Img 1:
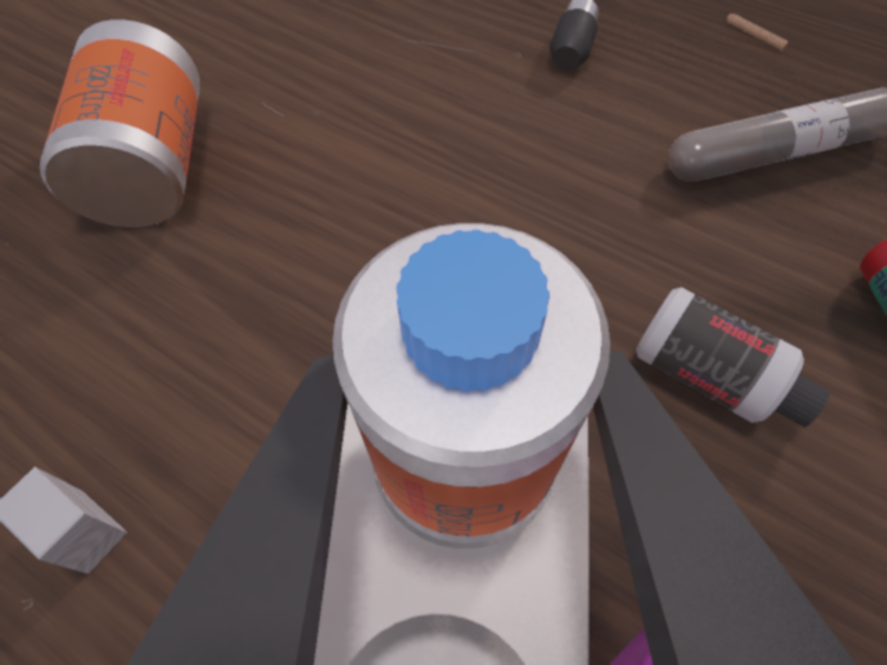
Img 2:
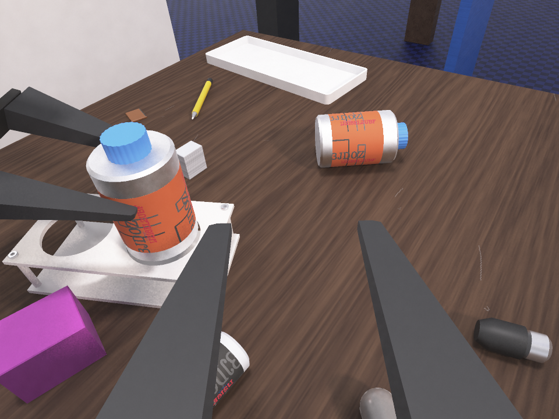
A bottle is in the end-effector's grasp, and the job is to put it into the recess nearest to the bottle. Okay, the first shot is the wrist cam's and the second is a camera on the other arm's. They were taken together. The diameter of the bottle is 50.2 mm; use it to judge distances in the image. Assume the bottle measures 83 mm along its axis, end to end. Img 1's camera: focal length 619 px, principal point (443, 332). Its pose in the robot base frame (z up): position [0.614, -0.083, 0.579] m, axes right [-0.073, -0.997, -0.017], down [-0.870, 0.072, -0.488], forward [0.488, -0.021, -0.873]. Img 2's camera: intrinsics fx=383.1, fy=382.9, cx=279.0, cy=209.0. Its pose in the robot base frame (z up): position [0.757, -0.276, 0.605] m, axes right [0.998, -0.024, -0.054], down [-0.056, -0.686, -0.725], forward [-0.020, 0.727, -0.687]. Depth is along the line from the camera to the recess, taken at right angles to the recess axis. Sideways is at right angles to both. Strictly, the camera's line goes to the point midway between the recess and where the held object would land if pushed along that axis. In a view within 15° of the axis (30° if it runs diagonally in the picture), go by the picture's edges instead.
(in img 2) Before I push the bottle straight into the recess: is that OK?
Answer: Yes. It's lined up and straight, so push it straight in.
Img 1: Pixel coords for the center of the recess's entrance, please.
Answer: (464, 453)
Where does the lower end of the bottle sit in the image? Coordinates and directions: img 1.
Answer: (465, 451)
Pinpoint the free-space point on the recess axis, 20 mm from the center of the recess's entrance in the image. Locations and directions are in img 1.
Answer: (465, 428)
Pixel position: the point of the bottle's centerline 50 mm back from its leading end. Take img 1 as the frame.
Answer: (468, 376)
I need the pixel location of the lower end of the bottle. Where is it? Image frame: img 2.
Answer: (163, 235)
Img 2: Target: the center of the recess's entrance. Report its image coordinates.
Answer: (163, 236)
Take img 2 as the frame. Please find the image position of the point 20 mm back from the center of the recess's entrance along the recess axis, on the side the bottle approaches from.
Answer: (156, 216)
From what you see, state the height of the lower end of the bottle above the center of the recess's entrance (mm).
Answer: 2 mm
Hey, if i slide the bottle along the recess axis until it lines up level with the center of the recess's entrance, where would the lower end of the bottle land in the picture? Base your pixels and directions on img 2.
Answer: (163, 236)
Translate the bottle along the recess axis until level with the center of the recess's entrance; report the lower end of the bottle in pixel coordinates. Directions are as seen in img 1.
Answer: (465, 453)
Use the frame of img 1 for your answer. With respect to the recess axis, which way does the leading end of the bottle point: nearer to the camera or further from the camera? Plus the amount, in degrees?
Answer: 0 deg
